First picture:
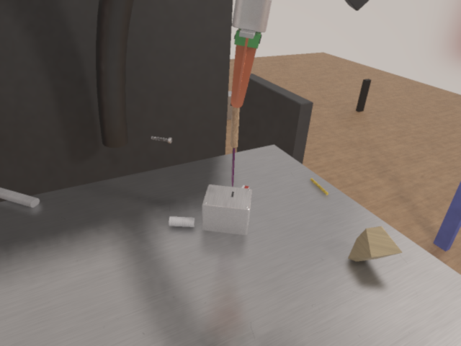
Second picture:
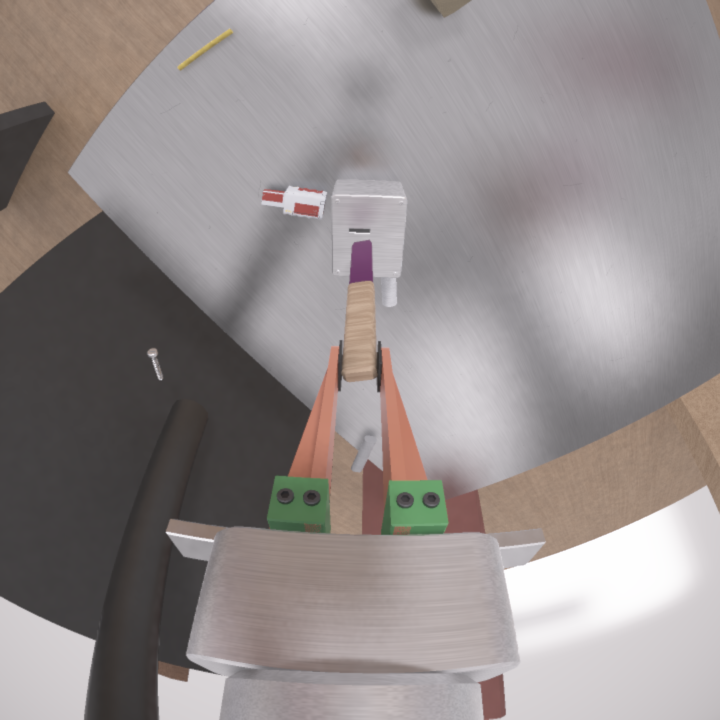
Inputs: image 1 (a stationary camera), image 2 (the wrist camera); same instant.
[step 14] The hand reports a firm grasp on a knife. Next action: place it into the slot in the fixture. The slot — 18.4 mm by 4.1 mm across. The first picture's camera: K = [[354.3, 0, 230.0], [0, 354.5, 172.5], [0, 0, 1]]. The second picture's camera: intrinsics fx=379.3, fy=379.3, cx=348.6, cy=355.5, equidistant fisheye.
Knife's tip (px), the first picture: x=232, y=185
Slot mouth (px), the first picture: x=232, y=194
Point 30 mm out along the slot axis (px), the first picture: x=233, y=179
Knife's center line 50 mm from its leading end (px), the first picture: x=233, y=159
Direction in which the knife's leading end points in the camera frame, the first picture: [-0.04, 0.87, 0.50]
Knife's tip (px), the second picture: x=362, y=241
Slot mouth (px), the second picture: x=359, y=230
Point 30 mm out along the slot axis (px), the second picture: x=359, y=244
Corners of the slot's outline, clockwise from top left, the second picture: x=349, y=228, x=369, y=229, x=369, y=233, x=348, y=232
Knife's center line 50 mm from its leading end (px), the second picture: x=361, y=269
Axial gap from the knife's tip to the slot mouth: 20.4 mm
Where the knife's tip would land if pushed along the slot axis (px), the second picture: x=362, y=232
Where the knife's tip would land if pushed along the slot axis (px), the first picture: x=231, y=194
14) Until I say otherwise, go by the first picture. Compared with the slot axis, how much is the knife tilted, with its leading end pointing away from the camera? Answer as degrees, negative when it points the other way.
0
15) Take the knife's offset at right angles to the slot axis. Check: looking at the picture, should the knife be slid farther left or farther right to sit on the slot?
Farther right
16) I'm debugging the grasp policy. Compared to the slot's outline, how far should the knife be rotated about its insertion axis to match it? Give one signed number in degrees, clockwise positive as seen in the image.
12°
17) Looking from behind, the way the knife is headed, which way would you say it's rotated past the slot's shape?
Counterclockwise.
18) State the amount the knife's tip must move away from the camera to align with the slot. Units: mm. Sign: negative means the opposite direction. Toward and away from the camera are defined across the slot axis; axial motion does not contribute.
2.3
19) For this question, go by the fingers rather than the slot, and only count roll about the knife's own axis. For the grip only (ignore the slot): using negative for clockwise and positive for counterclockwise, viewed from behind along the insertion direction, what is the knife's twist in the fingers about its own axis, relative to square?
12°
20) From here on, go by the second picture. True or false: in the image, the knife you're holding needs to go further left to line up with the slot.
True
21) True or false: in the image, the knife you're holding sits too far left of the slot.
False
